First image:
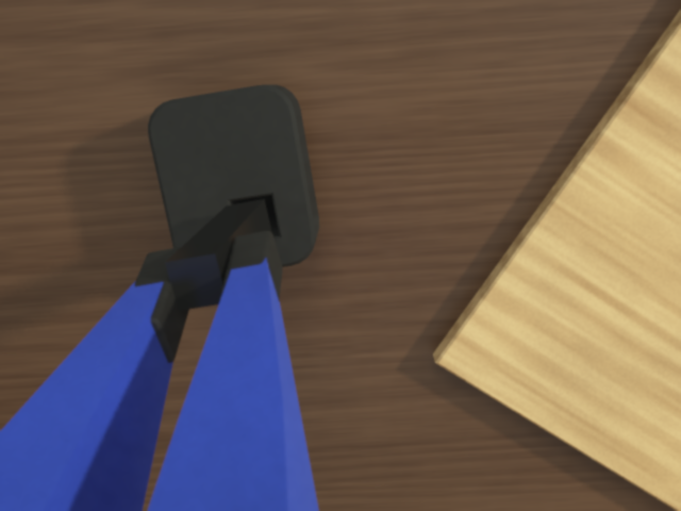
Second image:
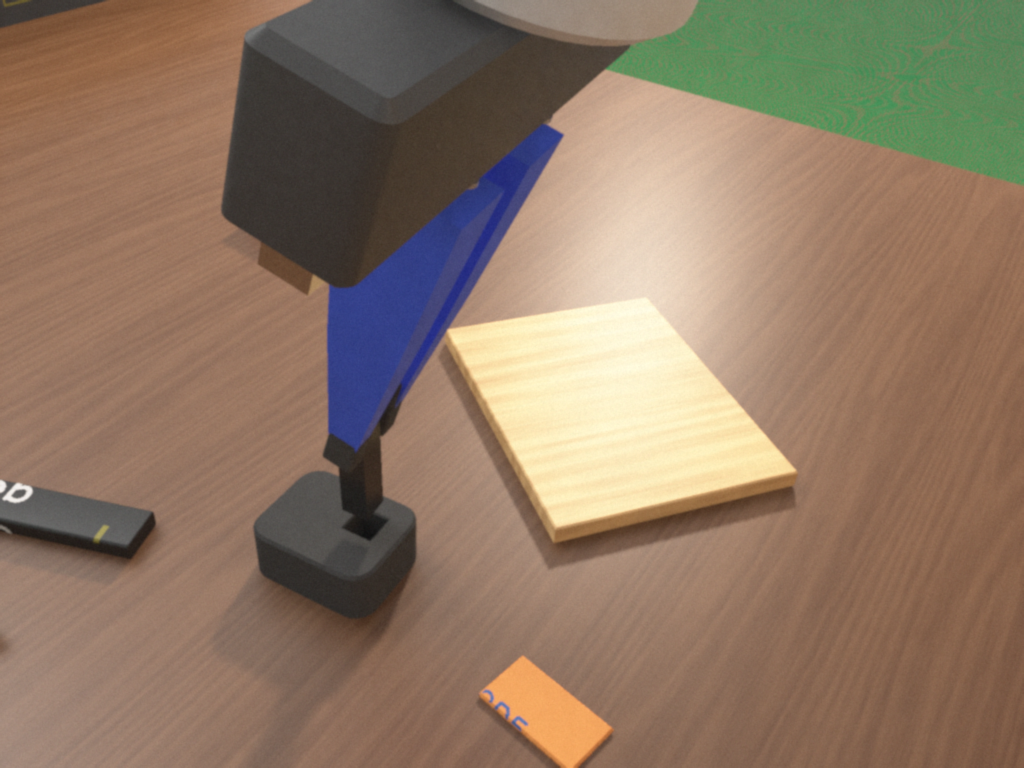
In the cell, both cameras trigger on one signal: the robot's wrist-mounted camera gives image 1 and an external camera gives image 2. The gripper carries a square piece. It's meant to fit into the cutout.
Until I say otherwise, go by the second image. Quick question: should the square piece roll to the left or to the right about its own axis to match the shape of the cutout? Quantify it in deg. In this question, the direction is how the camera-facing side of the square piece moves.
2.1° left
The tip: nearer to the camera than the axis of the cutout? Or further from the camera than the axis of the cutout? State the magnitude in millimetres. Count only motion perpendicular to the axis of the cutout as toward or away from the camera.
0.6 mm further
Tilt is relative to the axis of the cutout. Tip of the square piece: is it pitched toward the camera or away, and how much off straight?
Away, 4.9°
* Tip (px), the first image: (249, 221)
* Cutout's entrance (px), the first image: (254, 219)
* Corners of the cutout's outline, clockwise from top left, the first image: (229, 201), (271, 194), (279, 236), (237, 242)
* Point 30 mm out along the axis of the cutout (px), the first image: (232, 249)
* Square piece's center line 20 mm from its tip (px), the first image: (227, 246)
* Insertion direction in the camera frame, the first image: [0.02, -0.24, 0.97]
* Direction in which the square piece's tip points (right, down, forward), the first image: [0.09, -0.29, 0.95]
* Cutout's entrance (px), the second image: (365, 523)
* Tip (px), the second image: (362, 505)
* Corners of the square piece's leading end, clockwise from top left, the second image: (358, 490), (383, 501), (367, 521), (342, 509)
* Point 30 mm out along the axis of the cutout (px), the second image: (362, 448)
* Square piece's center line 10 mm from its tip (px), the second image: (361, 483)
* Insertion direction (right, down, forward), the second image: [-0.06, 0.79, 0.61]
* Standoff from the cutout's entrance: 7.2 mm
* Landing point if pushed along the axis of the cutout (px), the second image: (363, 522)
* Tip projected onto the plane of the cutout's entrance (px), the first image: (254, 215)
